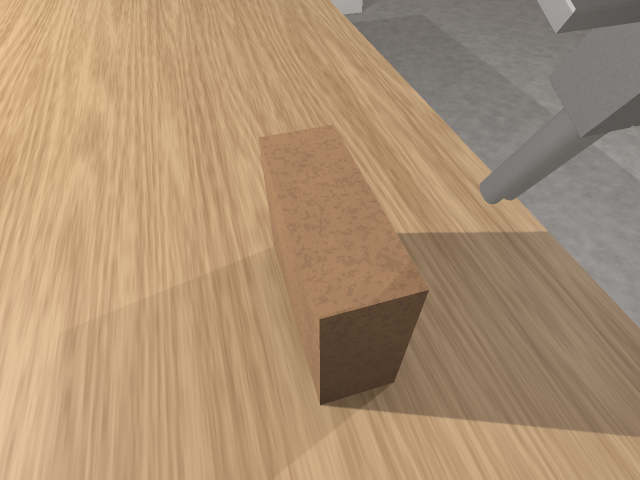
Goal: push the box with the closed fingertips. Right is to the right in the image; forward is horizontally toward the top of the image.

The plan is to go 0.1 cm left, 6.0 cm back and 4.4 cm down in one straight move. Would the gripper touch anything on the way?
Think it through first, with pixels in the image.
Path of the gripper's tip: (497, 191) to (501, 333)
Height above the table: 8.7 cm to 4.3 cm
Nothing is in the way.
Answer: No.
